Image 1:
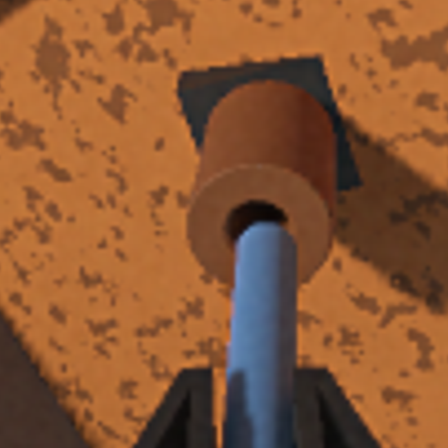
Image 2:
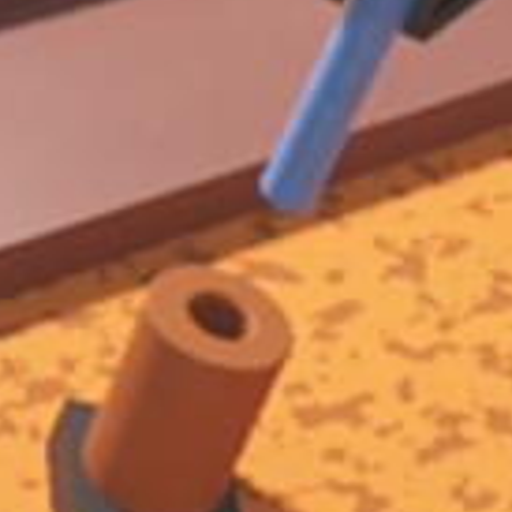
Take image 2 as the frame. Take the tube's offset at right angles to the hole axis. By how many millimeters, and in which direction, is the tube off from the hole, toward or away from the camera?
8.7 mm away from the camera
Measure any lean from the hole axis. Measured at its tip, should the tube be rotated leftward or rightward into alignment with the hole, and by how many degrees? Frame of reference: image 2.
Rightward, 2°
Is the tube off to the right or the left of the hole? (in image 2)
It's off to the right.
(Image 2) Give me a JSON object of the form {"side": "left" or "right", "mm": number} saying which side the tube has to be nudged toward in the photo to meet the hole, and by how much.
{"side": "left", "mm": 1.5}
